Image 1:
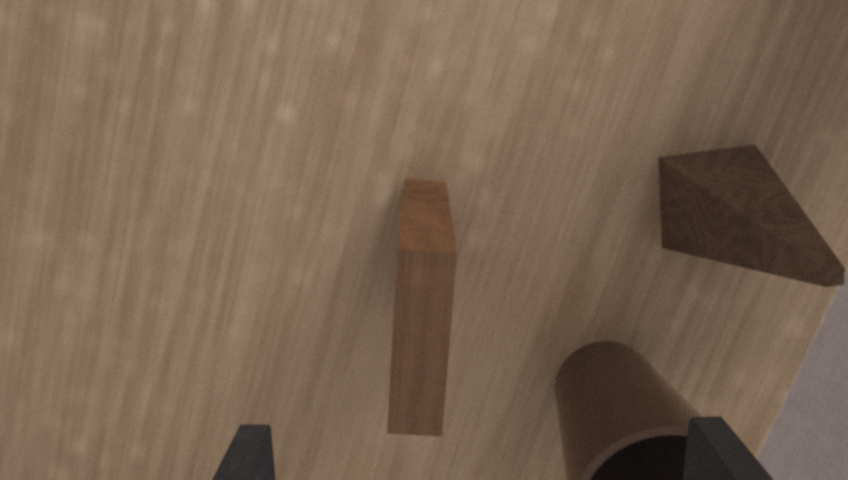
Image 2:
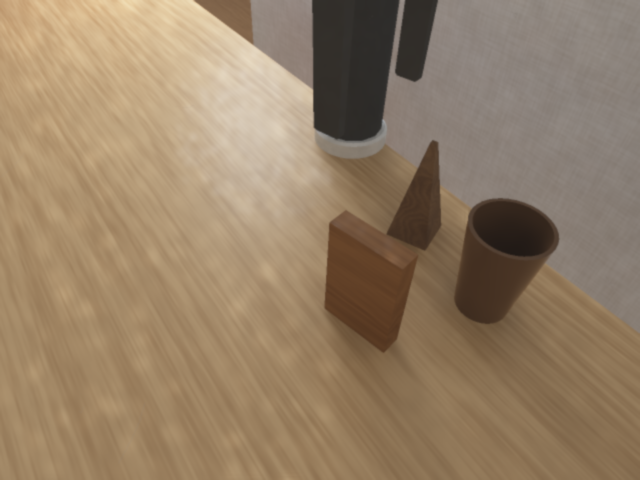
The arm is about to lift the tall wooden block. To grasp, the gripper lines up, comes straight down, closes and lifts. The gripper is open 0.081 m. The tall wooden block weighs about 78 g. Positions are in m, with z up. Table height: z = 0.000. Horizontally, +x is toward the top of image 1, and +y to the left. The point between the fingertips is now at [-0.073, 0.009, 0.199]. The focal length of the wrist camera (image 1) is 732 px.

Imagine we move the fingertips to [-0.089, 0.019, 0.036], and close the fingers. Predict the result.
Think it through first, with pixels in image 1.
Open fingertips: [327, 265] and [522, 262]
Their height above the table: 0.036 m
Way in: clear.
The fingers overlap it by 0.069 m from their tips.
Width at the pads: 0.019 m
Once gripped, the pads press on it head-on.
Weight: about 78 g
Center of mass: [420, 289], 0.005 m horizontally from the middle of where it's gripped
The pads can hold that.
Answer: It's held firmly, and lifts cleanly.

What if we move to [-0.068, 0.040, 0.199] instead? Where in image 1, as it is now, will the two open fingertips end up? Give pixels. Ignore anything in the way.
[114, 436] and [531, 429]

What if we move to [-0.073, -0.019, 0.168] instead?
[417, 381] and [757, 376]

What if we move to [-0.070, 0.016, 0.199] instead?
[237, 442] and [650, 435]
